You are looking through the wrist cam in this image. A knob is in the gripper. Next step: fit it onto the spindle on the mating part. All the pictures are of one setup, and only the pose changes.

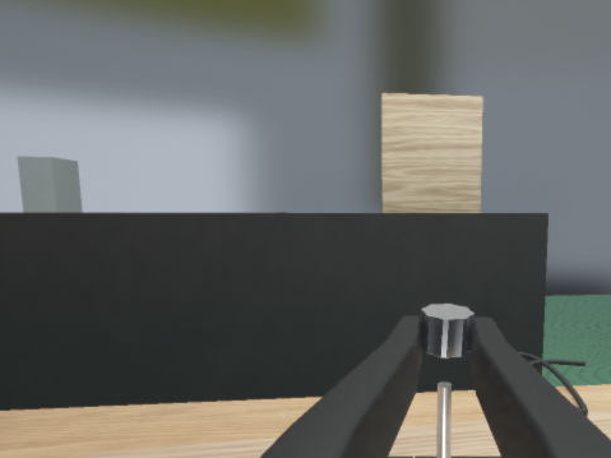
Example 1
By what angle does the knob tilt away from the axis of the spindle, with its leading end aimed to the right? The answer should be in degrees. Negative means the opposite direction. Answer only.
-3

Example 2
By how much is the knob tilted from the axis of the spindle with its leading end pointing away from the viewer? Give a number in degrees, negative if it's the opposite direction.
5

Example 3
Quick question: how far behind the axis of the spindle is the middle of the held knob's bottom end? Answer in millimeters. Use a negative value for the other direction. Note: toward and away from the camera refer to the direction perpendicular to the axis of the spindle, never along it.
-5

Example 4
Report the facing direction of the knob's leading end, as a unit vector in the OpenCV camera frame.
[-0.05, 0.98, 0.22]

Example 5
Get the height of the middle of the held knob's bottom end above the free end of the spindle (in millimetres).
16

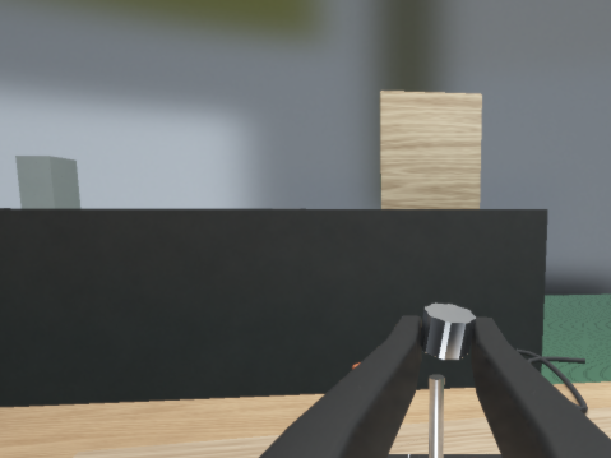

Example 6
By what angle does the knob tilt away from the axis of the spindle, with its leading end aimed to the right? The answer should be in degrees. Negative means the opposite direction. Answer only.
-9

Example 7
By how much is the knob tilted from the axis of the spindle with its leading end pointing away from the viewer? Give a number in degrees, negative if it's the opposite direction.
8

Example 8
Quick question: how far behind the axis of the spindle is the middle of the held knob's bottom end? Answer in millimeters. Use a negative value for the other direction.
3

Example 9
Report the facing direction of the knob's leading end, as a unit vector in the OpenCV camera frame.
[-0.15, 0.95, 0.26]

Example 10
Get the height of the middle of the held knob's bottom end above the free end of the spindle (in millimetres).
10

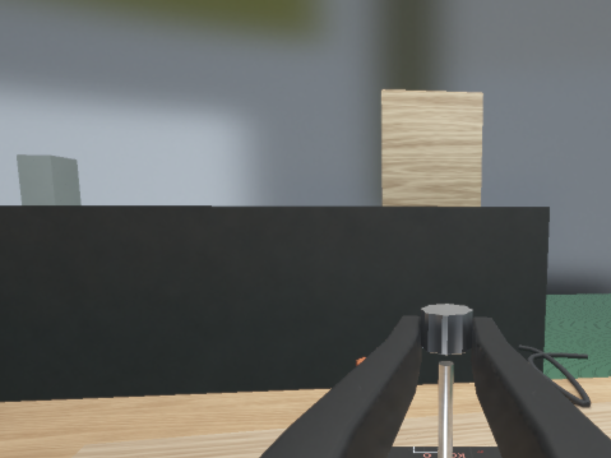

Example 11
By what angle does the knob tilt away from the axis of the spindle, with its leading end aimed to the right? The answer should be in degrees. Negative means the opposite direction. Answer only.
0

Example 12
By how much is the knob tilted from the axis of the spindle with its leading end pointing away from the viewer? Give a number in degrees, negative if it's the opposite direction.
0

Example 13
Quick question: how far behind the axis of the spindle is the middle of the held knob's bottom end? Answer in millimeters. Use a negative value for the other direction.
0

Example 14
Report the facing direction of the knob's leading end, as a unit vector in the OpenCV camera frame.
[0.00, 0.99, 0.13]

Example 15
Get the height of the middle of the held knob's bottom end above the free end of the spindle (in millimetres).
6

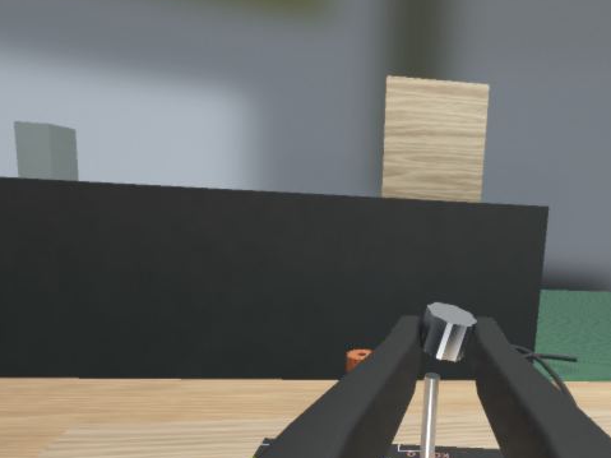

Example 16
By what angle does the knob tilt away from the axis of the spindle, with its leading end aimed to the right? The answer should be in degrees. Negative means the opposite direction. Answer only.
-13

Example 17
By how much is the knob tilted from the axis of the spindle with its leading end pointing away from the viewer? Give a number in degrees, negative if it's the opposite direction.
6

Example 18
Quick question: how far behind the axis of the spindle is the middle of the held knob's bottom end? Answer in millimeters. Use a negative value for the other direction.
1

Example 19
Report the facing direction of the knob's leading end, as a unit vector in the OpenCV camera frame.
[-0.28, 0.92, 0.27]

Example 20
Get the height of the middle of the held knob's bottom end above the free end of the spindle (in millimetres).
10

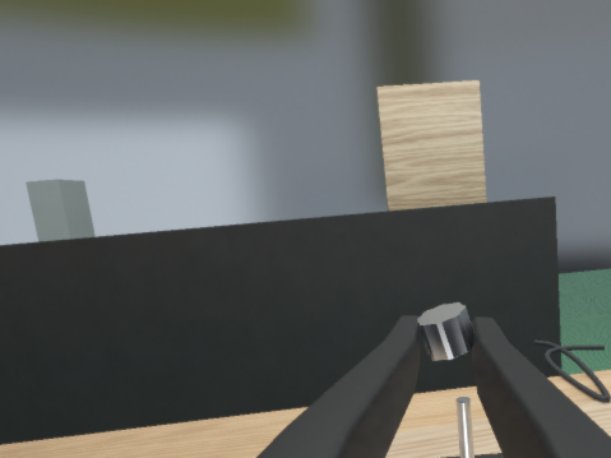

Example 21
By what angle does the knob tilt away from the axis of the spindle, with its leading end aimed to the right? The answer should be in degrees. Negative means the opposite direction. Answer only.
13

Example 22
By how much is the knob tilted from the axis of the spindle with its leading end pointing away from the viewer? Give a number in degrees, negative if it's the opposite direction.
5

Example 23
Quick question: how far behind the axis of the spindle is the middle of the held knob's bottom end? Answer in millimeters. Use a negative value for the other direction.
-2

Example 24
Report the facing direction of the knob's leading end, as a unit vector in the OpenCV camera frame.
[0.32, 0.92, 0.21]

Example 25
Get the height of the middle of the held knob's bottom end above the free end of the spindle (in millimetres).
21

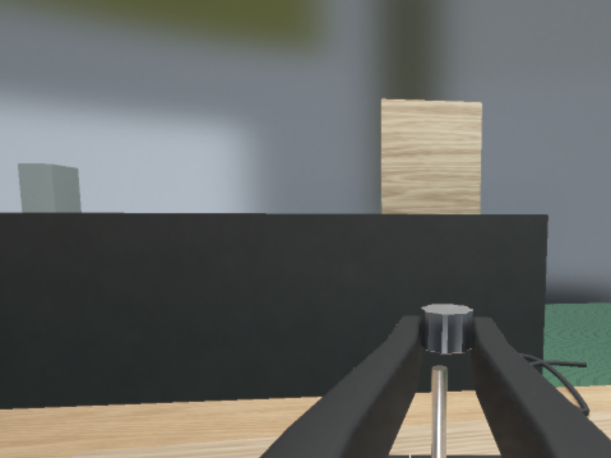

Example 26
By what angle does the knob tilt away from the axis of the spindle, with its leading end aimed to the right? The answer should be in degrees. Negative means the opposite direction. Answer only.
-1

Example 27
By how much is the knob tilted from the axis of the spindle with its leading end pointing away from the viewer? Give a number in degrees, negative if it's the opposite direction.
0

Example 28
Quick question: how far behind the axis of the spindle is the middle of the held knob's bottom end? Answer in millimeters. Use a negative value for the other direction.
2

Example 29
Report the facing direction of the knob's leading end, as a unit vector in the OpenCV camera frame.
[-0.02, 0.99, 0.11]

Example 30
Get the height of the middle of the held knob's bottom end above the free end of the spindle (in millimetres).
7

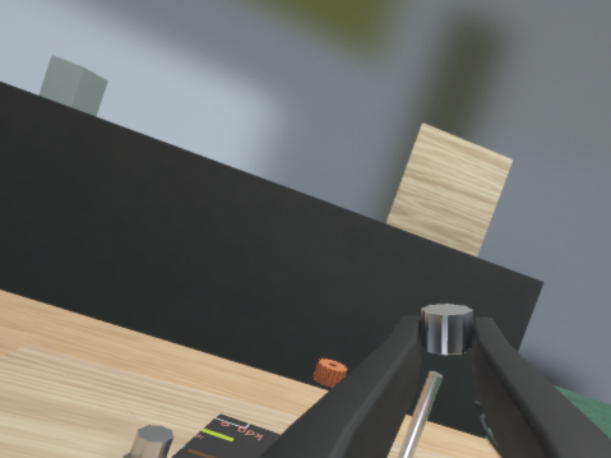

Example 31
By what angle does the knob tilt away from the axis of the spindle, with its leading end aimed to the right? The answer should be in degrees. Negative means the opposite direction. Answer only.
19

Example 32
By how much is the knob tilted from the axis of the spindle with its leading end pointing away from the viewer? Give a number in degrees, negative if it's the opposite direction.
8

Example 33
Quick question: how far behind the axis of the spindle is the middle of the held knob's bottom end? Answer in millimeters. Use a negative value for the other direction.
-3

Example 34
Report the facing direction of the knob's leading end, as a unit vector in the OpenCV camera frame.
[0.00, 0.99, 0.13]

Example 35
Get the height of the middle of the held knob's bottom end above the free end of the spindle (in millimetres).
11

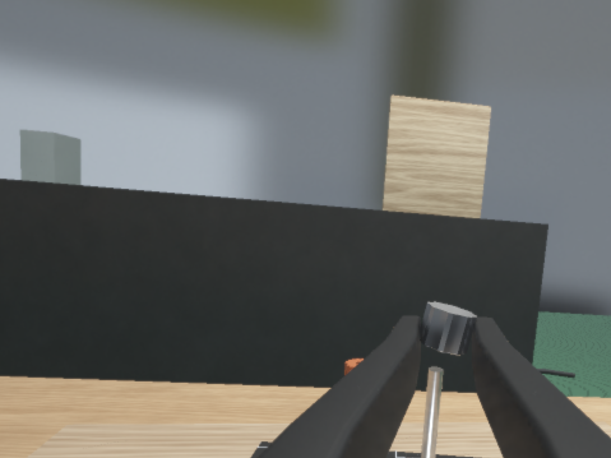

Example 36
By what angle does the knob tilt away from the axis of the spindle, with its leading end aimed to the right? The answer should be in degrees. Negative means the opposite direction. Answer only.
-10

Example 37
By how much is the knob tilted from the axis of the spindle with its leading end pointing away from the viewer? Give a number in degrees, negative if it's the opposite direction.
-3

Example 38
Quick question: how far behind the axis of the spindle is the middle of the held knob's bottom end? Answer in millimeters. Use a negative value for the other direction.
-2

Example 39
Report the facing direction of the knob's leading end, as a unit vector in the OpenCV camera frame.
[-0.26, 0.96, 0.08]

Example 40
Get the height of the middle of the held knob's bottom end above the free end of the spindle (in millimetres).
10
